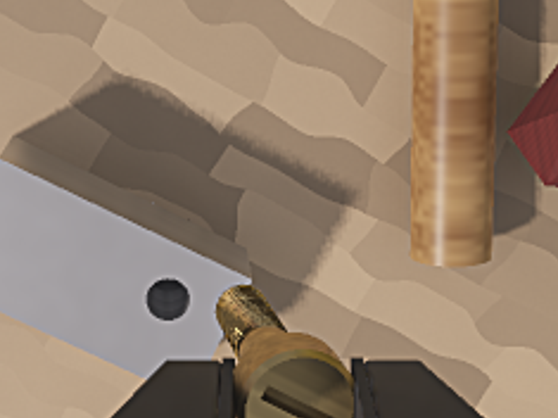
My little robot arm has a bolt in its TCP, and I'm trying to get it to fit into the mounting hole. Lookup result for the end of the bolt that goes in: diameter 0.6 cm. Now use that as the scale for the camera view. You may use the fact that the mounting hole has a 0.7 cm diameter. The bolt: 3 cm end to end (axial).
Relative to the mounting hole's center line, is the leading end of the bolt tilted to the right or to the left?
Left

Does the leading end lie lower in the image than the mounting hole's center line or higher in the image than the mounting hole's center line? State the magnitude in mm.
19 mm higher

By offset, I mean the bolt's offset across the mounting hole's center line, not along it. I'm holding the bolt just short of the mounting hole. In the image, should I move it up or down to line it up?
down
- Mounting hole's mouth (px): [168, 299]
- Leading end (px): [241, 309]
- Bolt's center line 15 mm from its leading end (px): [267, 355]
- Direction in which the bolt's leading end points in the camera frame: [-0.19, -0.28, 0.94]
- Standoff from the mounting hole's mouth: 70 mm
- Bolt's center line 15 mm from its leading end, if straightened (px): [247, 351]
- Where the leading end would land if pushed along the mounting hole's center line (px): [222, 181]
